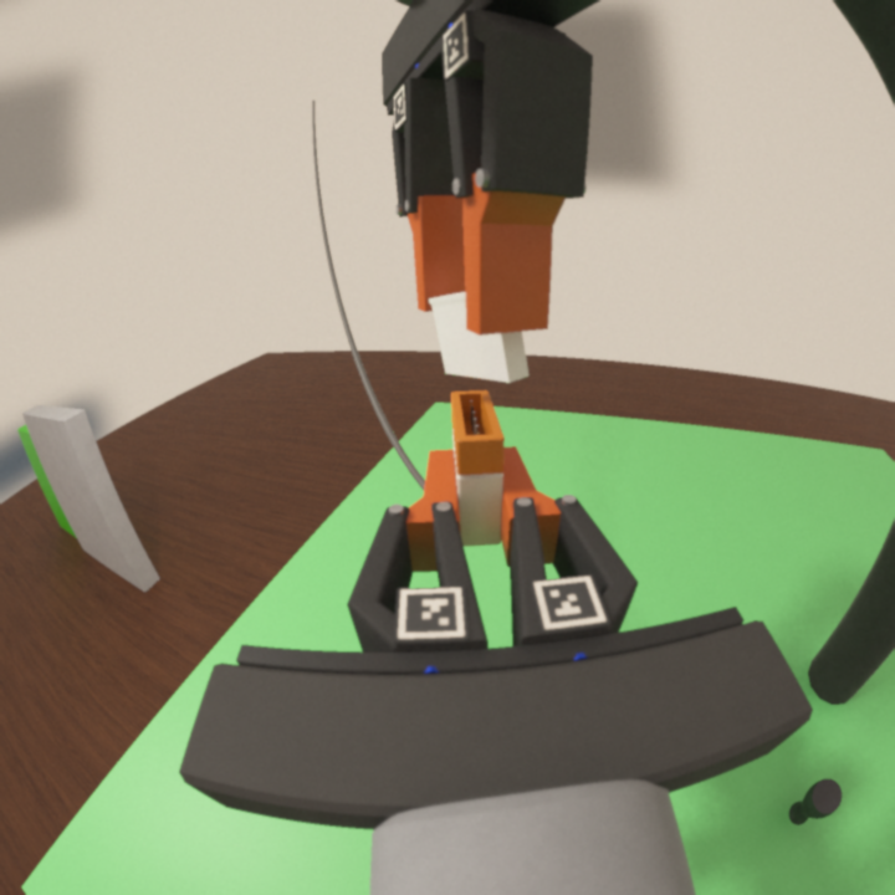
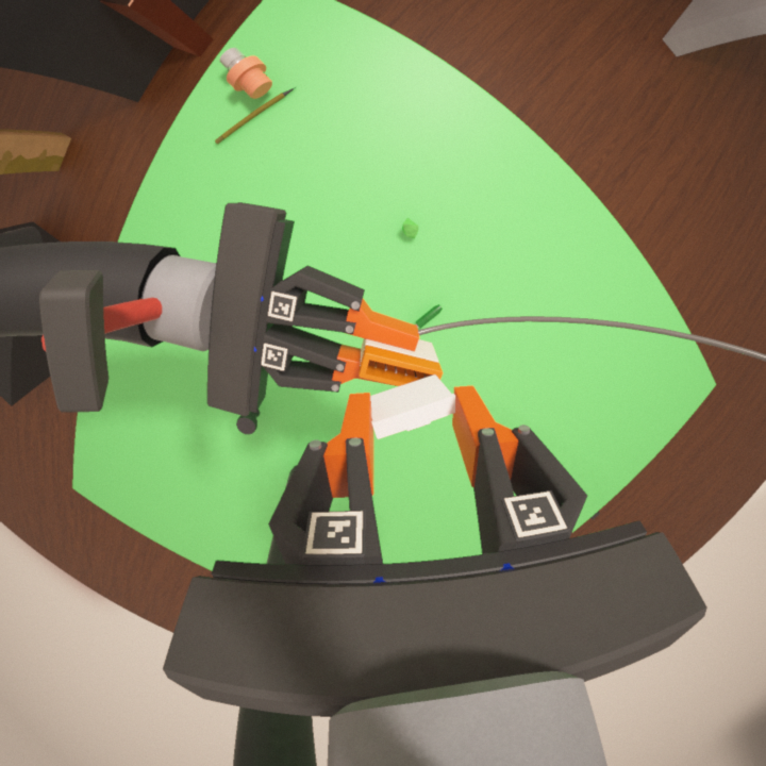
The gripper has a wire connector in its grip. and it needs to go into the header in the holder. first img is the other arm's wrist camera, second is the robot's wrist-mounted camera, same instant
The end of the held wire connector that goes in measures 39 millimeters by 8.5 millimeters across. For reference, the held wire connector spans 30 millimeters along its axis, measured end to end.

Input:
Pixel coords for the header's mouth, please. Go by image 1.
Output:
(474, 411)
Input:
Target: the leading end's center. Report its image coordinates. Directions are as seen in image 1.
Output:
(483, 374)
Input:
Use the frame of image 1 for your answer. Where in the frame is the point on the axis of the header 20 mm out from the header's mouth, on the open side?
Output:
(473, 359)
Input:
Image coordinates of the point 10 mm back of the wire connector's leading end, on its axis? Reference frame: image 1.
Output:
(478, 347)
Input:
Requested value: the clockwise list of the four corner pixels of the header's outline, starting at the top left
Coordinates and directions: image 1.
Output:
(459, 394), (481, 393), (493, 434), (465, 435)
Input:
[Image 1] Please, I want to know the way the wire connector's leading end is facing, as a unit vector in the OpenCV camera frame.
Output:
[0.19, 0.91, 0.36]
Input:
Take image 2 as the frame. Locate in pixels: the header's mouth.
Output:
(401, 374)
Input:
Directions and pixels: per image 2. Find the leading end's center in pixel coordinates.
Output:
(402, 392)
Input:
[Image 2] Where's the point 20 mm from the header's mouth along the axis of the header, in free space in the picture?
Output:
(403, 392)
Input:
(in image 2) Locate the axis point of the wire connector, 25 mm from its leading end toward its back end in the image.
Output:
(413, 412)
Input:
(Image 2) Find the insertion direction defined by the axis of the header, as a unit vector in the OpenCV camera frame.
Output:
[-0.02, -0.48, 0.88]
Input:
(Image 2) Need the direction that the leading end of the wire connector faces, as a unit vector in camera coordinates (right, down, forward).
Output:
[-0.16, -0.36, 0.92]
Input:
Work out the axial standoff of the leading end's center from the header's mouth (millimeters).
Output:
14 mm
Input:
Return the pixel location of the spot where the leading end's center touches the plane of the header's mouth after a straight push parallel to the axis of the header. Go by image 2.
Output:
(401, 380)
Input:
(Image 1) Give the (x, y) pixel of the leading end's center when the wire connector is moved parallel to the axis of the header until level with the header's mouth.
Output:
(483, 410)
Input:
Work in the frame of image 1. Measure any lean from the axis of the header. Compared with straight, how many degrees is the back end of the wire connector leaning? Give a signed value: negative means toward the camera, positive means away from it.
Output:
+5°
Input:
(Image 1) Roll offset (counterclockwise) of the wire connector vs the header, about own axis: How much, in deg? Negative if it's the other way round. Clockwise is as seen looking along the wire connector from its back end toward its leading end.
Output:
31
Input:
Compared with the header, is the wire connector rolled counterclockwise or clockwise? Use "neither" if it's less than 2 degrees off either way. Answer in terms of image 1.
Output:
counterclockwise
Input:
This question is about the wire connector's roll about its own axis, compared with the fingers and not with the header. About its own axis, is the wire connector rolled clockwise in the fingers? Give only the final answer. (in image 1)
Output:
no
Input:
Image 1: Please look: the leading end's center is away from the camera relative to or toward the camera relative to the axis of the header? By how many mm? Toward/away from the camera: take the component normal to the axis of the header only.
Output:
away, 1 mm
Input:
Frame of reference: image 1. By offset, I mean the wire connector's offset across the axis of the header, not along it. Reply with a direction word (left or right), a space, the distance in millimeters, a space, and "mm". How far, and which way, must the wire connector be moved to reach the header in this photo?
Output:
left 4 mm
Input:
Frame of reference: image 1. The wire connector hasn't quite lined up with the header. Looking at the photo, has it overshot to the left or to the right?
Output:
It has overshot to the right.
